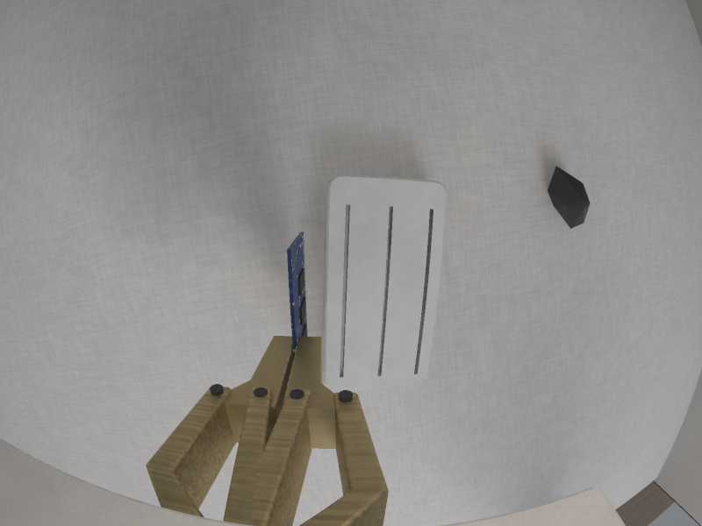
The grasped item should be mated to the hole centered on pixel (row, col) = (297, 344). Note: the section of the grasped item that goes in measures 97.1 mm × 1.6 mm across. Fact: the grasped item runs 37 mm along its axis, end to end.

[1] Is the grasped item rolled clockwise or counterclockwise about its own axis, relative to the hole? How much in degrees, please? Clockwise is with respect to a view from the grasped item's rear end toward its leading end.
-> 2° counterclockwise
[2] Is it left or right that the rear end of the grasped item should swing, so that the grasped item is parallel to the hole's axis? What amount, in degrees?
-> 6° right
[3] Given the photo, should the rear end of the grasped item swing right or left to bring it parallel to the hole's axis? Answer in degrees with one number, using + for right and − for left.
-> 6
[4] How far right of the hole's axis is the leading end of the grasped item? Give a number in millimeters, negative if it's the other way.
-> -22.0
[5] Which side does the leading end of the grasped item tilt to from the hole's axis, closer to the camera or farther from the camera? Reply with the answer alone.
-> closer
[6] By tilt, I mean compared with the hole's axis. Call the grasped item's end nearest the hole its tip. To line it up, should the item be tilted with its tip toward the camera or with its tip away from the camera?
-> Tilt it 4° with its tip away from the camera.
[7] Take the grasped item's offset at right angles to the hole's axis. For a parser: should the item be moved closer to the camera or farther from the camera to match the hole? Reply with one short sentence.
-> It should be moved closer to the camera.
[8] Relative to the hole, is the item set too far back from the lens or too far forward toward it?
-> Too far back from the lens, 10.1 mm.
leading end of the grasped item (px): (305, 324)
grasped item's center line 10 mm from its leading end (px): (303, 333)
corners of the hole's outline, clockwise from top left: (345, 208), (350, 208), (343, 374), (339, 374)
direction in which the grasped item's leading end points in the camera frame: [0.00, -0.27, 0.96]
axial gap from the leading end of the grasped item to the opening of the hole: 6.4 mm
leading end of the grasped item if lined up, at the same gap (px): (345, 301)
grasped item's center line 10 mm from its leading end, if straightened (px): (305, 332)
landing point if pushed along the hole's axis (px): (305, 320)
